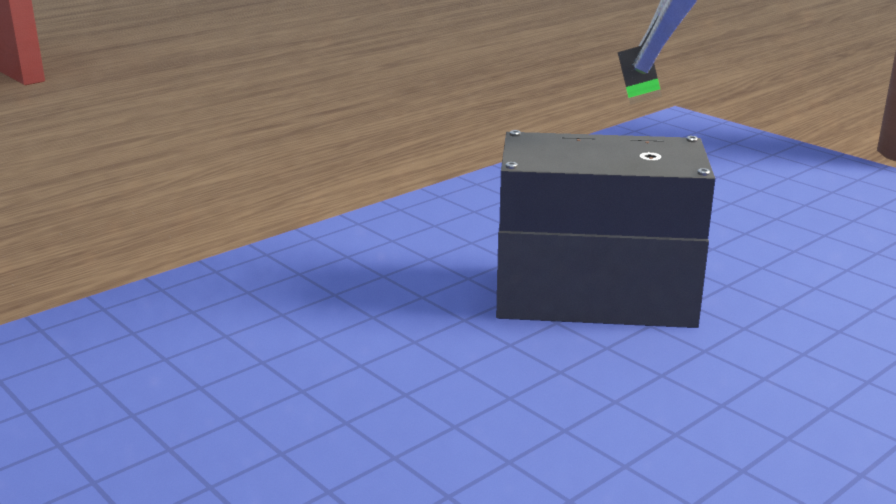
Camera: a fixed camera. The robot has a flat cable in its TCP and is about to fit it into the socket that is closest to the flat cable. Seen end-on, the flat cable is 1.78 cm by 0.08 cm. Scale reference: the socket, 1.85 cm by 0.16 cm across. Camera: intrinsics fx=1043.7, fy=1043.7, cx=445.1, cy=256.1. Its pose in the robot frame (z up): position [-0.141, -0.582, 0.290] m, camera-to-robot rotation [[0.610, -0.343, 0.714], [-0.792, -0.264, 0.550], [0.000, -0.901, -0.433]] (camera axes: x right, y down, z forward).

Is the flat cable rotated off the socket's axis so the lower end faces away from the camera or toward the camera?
toward
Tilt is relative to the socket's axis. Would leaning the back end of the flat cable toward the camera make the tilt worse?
No
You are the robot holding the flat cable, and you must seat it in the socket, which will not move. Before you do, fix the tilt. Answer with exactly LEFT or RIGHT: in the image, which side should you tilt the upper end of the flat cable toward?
RIGHT
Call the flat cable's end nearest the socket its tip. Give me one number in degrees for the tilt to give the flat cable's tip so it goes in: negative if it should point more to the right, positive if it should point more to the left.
+18°
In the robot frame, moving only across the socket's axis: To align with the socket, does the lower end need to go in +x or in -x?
+x
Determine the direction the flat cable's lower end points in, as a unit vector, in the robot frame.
[0.03, -0.33, -0.94]
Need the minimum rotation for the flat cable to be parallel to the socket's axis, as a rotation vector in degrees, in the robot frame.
[19, 2, 0]
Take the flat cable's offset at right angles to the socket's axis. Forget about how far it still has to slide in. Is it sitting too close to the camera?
Yes
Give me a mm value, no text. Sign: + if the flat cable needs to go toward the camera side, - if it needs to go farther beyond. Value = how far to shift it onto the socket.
-6.7
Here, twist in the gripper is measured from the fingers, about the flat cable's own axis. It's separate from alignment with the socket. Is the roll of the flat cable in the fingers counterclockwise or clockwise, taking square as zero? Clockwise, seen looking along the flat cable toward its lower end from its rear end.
counterclockwise
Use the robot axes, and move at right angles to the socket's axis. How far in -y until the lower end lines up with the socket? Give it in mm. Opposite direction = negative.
-0.9
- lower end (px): [646, 100]
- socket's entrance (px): [646, 140]
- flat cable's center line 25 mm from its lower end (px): [635, 56]
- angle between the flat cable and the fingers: 44 degrees
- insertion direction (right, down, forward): [0.00, 0.90, 0.43]
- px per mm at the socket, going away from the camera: 0.6
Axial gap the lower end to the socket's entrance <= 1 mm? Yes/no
no
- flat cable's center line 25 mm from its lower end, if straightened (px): [649, 55]
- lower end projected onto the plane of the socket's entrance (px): [642, 144]
